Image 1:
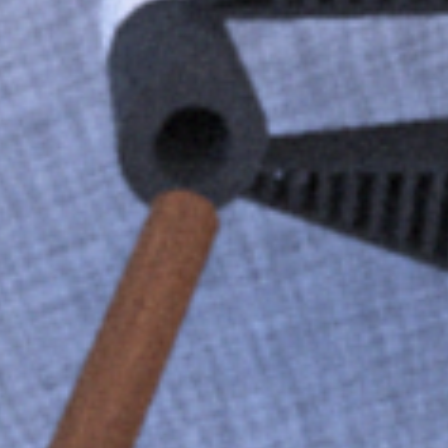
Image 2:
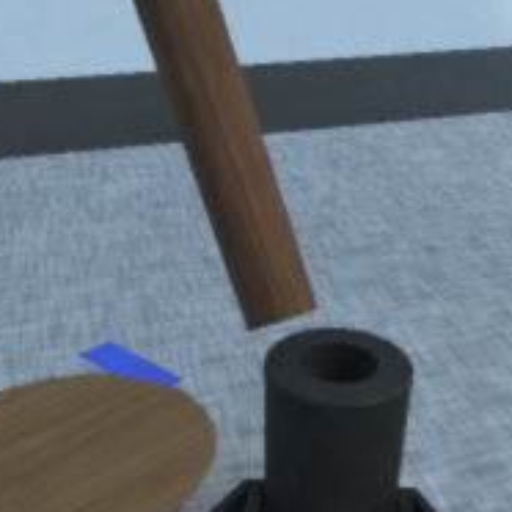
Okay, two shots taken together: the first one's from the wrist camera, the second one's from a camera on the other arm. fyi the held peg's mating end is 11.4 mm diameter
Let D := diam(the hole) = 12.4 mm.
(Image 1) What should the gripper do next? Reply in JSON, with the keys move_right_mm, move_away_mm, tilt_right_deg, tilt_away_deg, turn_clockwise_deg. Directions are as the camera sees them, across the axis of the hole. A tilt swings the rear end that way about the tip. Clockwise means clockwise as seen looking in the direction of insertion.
{"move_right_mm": 3.7, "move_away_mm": -8.4, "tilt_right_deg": 27, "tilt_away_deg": -17, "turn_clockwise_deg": 0}
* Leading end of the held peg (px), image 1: (185, 218)
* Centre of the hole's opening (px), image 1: (192, 146)
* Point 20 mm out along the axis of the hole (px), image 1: (206, 199)
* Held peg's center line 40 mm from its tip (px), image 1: (99, 426)
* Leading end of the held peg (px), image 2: (283, 320)
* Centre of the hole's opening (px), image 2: (339, 362)
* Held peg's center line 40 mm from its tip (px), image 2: (191, 45)
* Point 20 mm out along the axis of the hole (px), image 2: (347, 239)
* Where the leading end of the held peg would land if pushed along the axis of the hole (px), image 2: (282, 352)
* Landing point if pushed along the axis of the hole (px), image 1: (181, 202)

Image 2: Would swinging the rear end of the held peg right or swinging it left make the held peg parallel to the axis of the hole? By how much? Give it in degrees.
Right, 21 degrees

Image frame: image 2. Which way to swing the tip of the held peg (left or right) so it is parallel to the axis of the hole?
Left

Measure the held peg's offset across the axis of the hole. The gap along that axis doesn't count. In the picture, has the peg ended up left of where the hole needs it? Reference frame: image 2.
Yes
